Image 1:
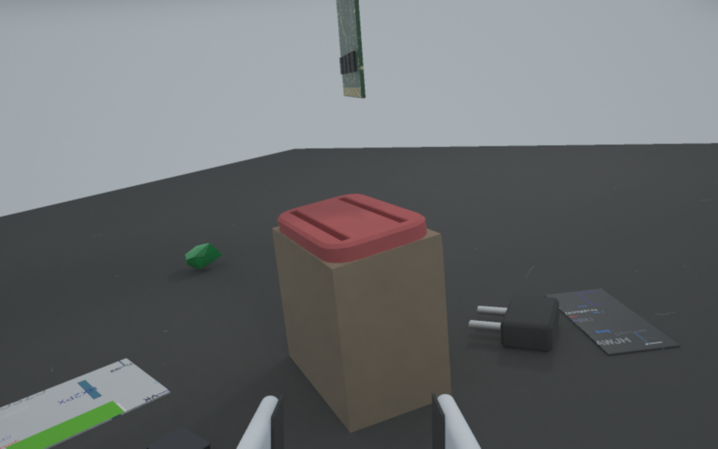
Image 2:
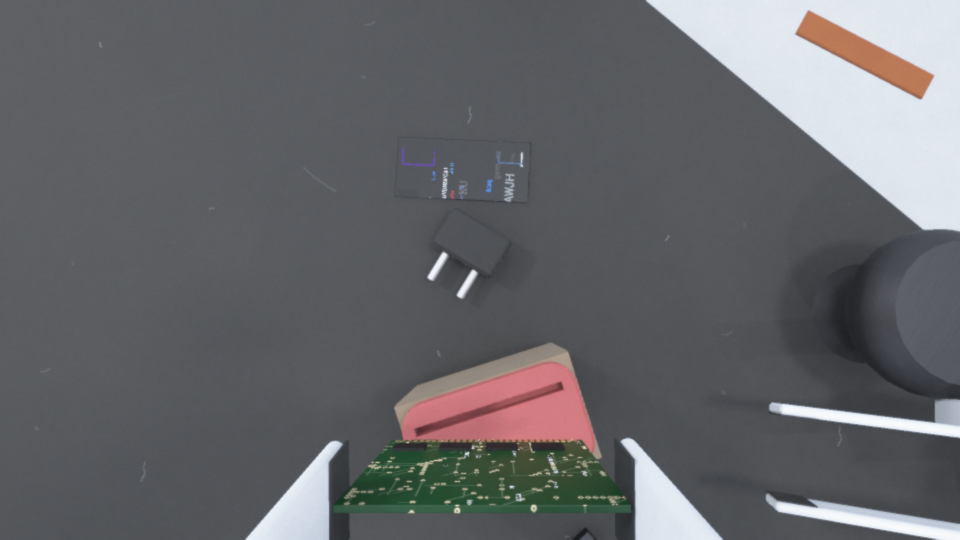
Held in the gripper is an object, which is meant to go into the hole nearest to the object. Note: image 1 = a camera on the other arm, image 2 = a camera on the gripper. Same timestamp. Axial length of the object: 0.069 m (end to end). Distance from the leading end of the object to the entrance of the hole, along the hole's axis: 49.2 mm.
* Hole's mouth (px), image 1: (369, 208)
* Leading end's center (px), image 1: (353, 97)
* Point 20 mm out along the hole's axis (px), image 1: (361, 164)
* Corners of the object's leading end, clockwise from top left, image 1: (344, 96), (347, 95), (365, 98), (361, 98)
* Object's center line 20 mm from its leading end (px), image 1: (349, 48)
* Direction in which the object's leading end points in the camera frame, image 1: [0.08, 0.97, 0.24]
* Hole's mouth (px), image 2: (489, 409)
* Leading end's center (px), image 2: (486, 441)
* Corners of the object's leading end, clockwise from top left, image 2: (395, 439), (578, 439), (578, 444), (395, 444)
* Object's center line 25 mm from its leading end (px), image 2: (485, 459)
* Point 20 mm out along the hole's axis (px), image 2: (490, 422)
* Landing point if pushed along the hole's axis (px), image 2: (485, 405)
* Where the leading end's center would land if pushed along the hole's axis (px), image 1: (372, 206)

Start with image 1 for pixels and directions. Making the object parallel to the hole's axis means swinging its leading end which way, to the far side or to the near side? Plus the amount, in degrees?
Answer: 2° to the far side

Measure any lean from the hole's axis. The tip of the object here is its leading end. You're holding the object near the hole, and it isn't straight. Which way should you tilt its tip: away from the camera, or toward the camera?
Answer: away

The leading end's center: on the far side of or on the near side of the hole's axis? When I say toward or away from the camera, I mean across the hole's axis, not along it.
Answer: Far side

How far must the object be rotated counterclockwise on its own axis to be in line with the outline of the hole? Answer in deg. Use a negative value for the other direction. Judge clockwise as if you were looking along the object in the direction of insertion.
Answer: 17

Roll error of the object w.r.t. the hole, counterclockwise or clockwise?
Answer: Clockwise

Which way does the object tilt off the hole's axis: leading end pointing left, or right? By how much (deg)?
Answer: 5° left

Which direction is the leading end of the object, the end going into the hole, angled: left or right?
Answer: left

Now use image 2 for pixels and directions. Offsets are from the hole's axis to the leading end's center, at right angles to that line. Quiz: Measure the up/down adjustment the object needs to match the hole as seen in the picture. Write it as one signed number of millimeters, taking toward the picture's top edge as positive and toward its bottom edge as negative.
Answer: -1.6 mm

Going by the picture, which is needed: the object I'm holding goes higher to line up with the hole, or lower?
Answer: lower
